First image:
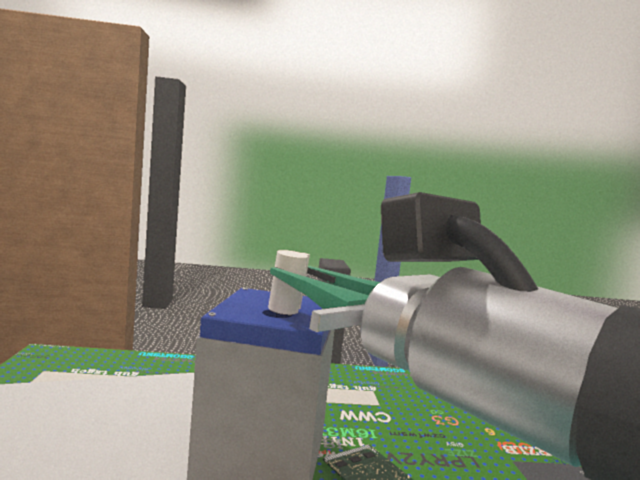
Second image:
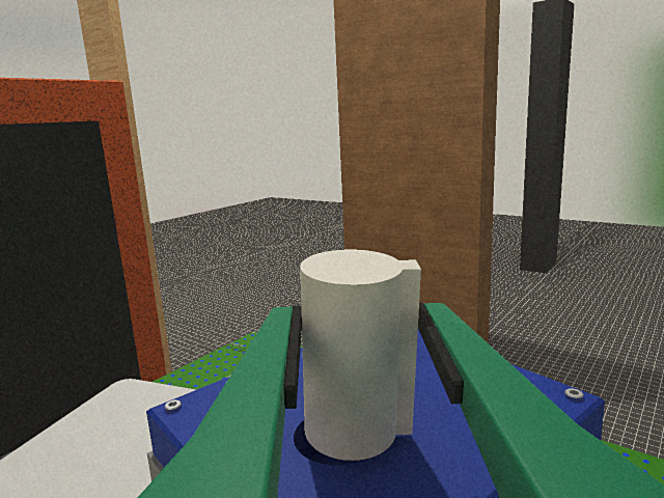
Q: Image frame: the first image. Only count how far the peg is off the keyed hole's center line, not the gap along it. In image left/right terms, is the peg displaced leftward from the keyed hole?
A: No

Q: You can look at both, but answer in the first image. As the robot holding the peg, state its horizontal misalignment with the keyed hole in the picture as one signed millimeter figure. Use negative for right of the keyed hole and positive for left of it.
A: -3.8 mm

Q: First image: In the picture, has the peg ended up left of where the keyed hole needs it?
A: No

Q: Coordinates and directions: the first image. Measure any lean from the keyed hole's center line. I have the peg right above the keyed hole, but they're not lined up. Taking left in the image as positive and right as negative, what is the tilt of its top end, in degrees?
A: -4°

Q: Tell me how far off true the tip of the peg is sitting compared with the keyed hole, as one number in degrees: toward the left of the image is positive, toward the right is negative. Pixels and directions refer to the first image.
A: 4°

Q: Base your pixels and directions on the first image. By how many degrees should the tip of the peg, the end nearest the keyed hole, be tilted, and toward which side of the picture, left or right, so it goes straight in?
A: 4° to the right
